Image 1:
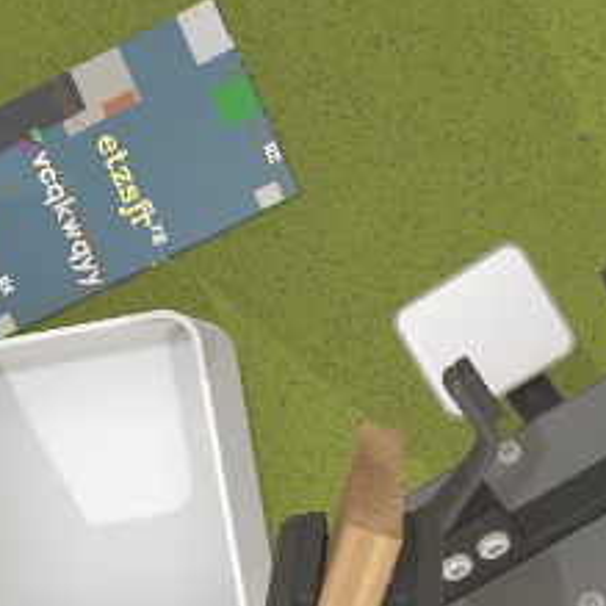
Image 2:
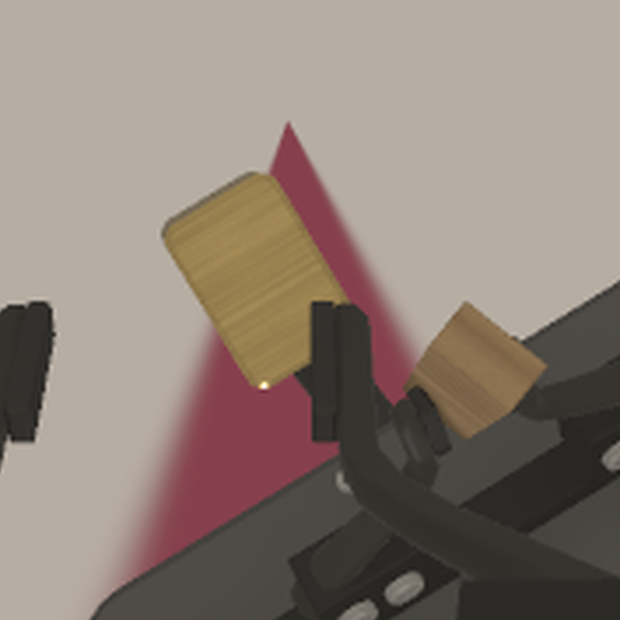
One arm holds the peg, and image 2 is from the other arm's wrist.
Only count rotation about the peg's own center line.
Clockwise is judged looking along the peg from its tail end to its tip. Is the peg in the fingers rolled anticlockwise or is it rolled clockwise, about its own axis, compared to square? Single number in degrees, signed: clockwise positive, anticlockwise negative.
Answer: 19

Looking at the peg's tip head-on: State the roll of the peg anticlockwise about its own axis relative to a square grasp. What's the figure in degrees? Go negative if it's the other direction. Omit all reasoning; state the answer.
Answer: 19

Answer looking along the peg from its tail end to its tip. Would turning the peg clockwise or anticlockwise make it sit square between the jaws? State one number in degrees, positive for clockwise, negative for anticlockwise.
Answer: -19

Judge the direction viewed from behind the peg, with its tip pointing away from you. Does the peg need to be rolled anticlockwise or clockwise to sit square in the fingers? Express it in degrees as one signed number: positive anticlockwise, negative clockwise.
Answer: 19

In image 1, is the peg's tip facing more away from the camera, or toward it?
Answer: away
